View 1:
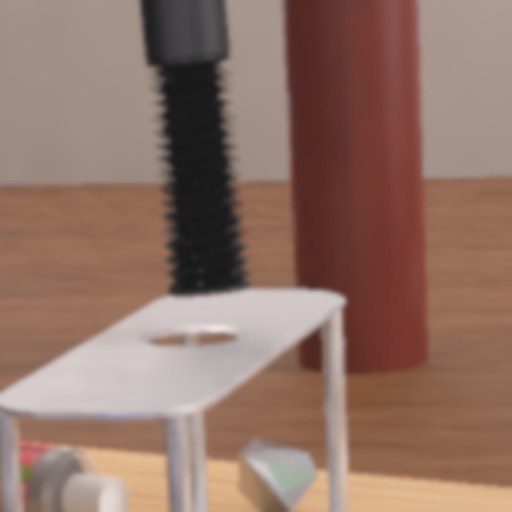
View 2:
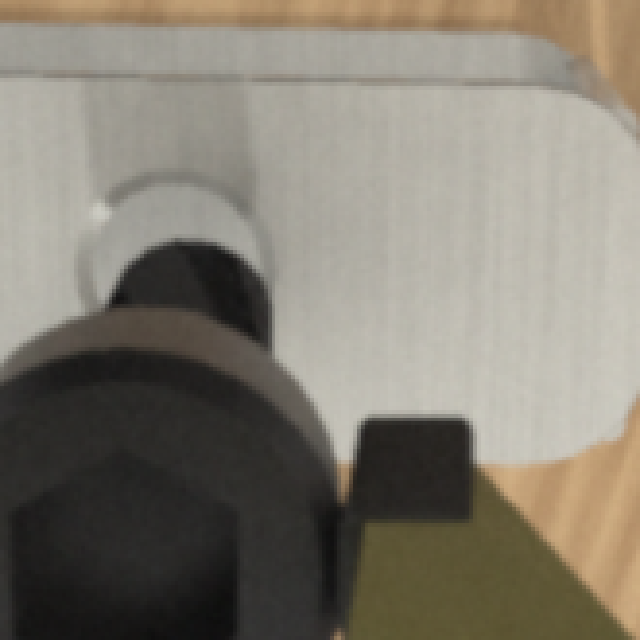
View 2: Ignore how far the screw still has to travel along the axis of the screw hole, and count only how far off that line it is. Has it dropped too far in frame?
Yes
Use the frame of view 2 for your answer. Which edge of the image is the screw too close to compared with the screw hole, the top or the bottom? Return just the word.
bottom
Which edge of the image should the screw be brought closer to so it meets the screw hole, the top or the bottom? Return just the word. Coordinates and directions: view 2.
top
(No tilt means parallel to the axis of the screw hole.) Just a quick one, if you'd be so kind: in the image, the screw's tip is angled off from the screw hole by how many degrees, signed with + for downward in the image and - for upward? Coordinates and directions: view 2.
+4°
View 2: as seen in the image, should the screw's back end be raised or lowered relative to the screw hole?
it should be lowered.
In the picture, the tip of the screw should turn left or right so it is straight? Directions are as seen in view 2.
right
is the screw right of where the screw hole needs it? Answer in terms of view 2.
yes
